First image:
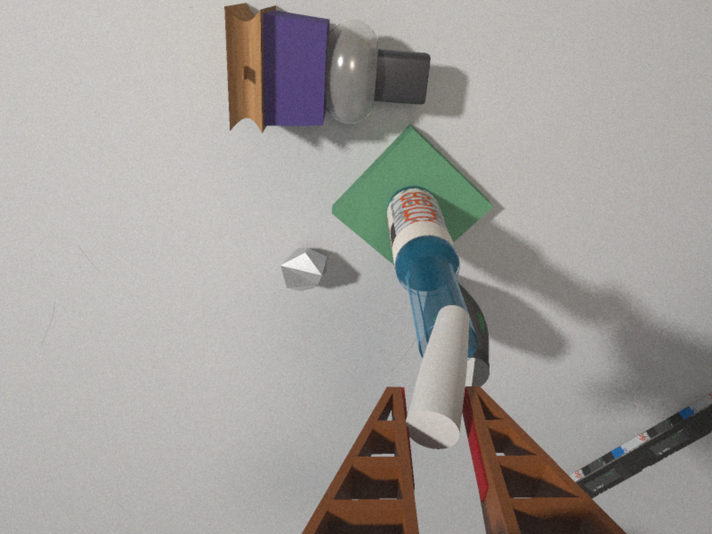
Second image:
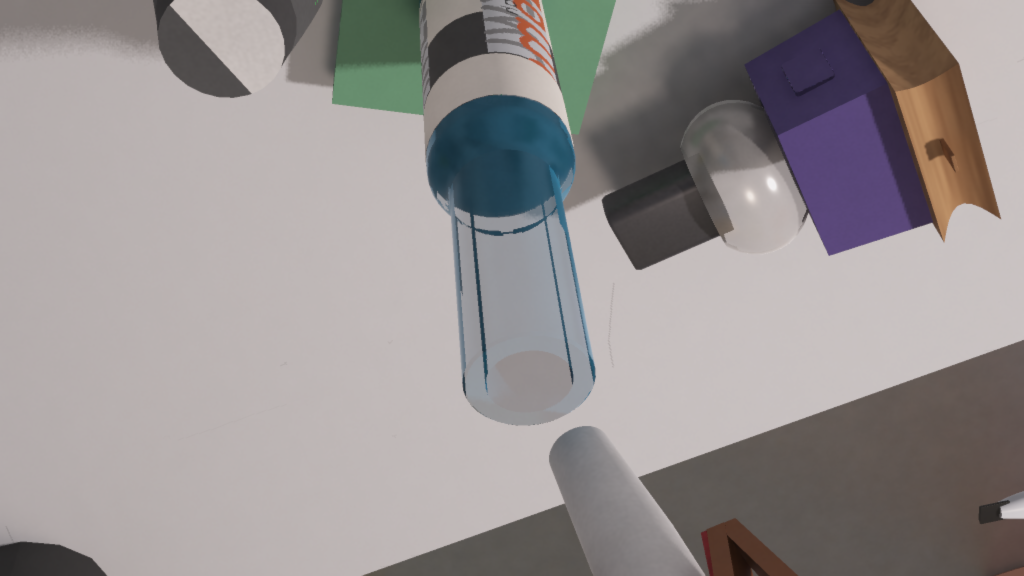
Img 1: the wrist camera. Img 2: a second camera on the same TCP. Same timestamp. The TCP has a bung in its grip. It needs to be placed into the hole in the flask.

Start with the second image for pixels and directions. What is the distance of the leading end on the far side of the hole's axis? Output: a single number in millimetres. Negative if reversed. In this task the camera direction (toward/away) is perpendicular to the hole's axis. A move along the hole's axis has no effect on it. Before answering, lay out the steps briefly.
The second image: leading end at (579, 452), hole at (529, 382)
The first image: leading end at (453, 317), hole at (448, 345)
Let g be the gap along the axis, d the offset away from the second image's camera, and s the offset to the right in the second image
s ≈ 5.4 mm
In the second image it looks 10.6 mm out along the axis: 0.72 g + 0.69 d - 0.02 s = 10.6
In the first image it looks -7.4 mm out along the axis: 0.62 g - 0.6 d - 0.51 s = -7.4
Solving: g = 3.7 mm, d = 11.6 mm
Final answer: 11.6
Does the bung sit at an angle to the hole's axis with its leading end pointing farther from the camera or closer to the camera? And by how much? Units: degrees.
11° farther
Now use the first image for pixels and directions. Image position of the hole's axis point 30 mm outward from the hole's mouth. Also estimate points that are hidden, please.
(467, 417)
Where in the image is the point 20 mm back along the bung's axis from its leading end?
(444, 365)
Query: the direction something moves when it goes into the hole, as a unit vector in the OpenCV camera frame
[-0.02, -0.47, 0.88]
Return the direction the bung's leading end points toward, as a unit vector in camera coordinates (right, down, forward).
[0.25, -0.53, 0.81]
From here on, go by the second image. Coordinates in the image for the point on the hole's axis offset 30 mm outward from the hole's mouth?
(554, 571)
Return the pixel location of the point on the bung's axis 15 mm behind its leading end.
(617, 521)
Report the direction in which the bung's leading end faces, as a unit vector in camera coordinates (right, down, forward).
[-0.27, -0.46, 0.85]
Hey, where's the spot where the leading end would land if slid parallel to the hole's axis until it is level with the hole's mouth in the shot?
(576, 432)
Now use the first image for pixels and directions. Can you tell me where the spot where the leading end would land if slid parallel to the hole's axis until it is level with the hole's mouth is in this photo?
(451, 310)
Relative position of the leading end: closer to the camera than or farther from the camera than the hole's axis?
closer
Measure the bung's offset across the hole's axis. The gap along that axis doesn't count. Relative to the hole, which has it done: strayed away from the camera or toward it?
toward
